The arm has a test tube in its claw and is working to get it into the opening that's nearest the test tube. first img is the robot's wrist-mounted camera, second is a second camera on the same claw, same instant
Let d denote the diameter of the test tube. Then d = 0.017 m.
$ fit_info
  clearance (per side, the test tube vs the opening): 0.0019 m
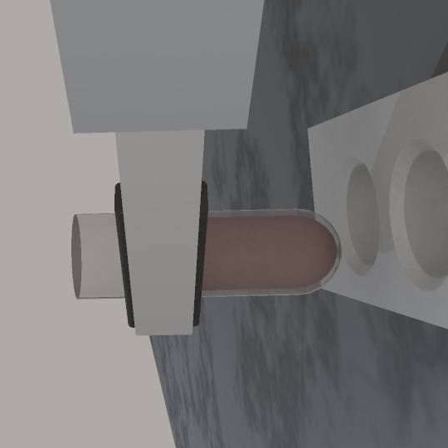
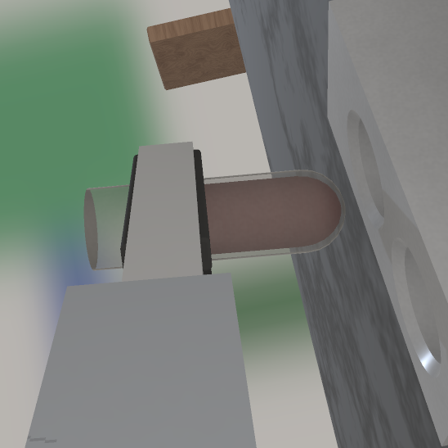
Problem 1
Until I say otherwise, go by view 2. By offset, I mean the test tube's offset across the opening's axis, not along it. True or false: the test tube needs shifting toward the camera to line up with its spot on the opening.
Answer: True
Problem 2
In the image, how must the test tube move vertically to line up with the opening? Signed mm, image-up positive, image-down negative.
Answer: +7 mm
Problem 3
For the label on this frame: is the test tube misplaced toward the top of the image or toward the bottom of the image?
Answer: Bottom
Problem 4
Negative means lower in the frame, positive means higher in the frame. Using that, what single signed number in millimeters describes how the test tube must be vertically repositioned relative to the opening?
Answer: +7 mm
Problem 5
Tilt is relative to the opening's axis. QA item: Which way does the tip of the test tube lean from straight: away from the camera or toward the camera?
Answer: The tip leans 2° away from the camera.
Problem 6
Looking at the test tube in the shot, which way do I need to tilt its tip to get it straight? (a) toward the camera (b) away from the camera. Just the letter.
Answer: a
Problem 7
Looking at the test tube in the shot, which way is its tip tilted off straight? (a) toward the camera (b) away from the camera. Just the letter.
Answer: b
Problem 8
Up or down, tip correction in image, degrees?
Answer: Up 7°
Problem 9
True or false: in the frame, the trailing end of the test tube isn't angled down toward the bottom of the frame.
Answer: True
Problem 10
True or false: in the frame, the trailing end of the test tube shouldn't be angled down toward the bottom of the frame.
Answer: False
